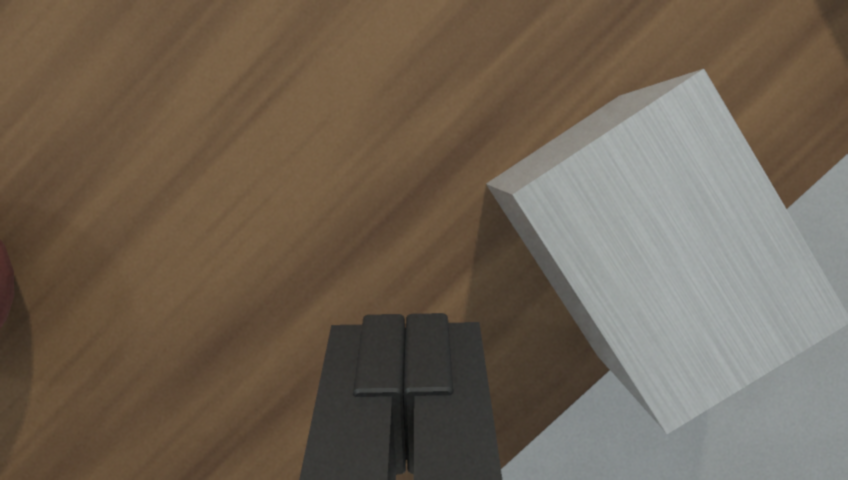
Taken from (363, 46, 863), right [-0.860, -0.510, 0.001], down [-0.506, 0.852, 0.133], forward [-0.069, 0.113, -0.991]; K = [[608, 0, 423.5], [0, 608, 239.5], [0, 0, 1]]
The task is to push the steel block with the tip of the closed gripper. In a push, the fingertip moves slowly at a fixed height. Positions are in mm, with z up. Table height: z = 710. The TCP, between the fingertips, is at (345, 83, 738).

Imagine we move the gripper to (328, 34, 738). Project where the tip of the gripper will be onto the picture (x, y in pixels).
(598, 197)

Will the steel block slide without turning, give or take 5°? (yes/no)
no

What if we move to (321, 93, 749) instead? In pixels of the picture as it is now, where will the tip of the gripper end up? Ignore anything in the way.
(485, 469)

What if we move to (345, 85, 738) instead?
(402, 361)

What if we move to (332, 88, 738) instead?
(446, 402)

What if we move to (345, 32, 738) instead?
(534, 144)
